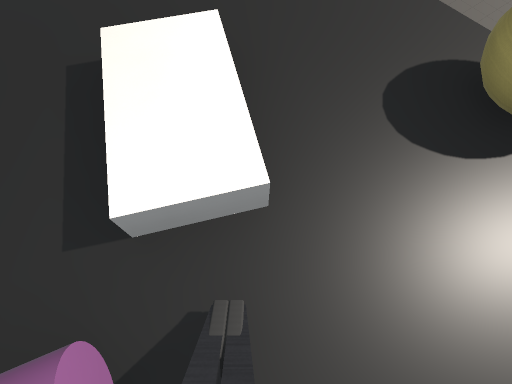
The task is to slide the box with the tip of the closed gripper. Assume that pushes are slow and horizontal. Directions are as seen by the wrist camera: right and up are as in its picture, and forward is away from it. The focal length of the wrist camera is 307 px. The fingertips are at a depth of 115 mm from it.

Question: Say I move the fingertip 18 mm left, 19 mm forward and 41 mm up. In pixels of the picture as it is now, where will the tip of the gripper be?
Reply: (192, 198)

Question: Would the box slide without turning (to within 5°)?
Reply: Yes

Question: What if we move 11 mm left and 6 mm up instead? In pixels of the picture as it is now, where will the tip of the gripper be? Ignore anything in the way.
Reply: (199, 293)
